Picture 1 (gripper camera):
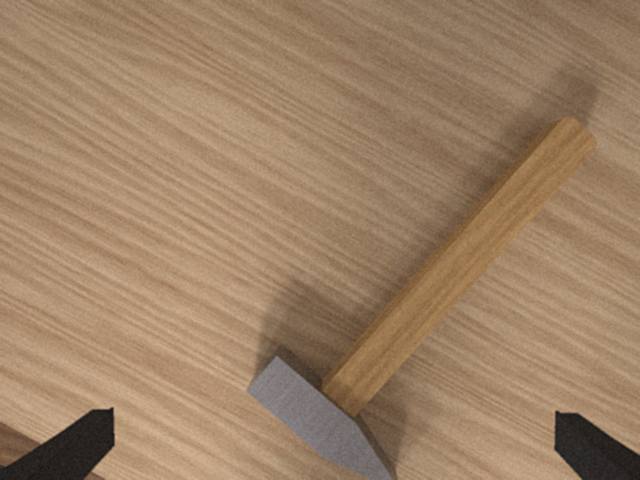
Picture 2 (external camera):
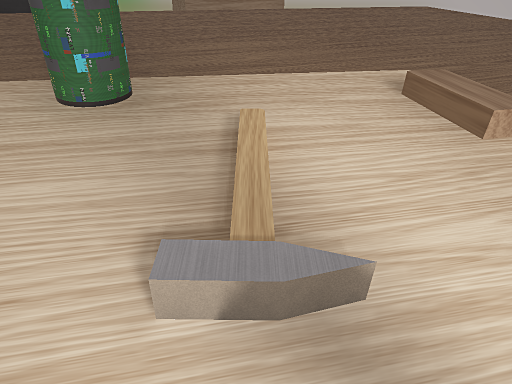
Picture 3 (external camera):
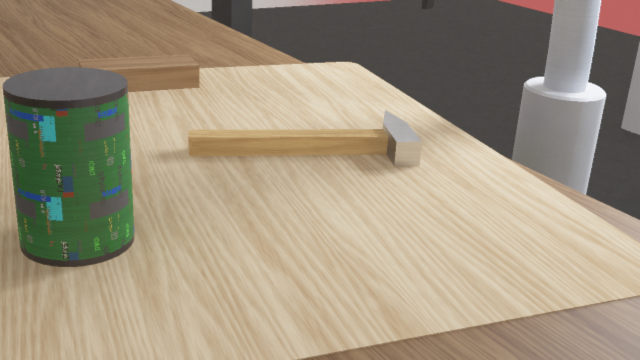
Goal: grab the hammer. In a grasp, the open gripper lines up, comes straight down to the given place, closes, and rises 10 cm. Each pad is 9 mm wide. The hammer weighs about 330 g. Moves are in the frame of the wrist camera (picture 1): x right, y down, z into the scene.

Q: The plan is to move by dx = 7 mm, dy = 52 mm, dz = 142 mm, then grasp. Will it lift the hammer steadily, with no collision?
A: Yes.
